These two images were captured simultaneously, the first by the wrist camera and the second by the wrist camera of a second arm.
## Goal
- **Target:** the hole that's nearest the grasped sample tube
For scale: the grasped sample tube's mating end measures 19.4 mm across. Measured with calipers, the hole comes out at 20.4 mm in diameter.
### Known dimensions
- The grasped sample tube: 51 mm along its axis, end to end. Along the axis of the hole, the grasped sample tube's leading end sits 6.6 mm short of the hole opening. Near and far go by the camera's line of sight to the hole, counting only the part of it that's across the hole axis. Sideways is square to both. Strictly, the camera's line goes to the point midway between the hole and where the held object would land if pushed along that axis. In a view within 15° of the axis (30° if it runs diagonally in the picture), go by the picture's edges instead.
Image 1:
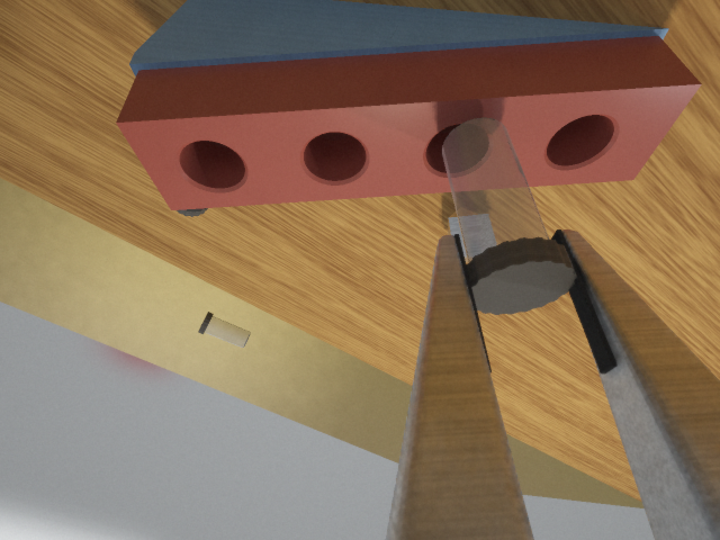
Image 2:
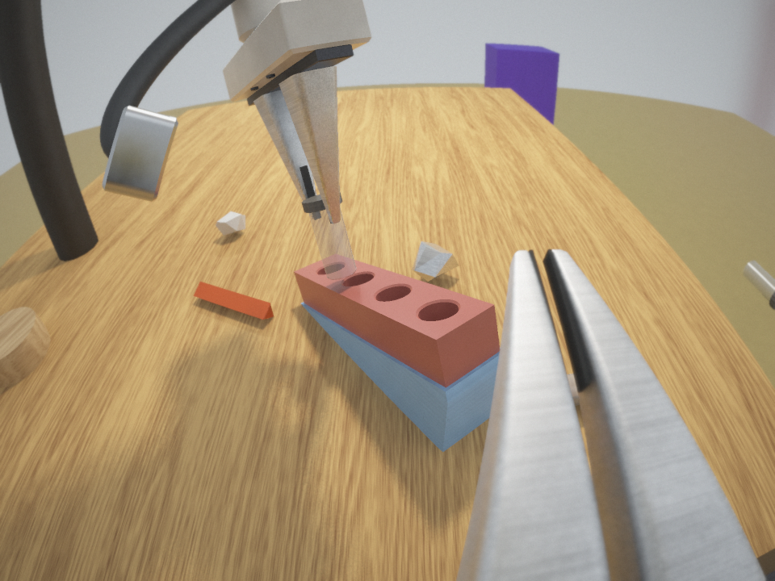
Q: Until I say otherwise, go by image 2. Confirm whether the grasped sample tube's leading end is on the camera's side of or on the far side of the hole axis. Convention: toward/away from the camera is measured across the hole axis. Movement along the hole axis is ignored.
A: Camera's side
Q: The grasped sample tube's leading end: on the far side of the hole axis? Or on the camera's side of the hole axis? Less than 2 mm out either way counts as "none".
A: none
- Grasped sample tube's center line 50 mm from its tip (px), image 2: [321, 198]
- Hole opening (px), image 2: [357, 278]
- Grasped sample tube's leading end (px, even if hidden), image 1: [474, 143]
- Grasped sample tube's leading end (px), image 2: [342, 274]
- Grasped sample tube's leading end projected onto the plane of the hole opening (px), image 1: [469, 129]
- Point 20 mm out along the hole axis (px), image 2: [350, 249]
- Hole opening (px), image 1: [457, 152]
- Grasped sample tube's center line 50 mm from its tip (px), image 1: [518, 287]
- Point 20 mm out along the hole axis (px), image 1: [470, 197]
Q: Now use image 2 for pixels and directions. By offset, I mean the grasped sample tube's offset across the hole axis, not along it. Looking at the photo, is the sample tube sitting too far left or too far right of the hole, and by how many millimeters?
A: Too far left, 8.9 mm
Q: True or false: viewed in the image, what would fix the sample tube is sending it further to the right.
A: True
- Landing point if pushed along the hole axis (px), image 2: [344, 283]
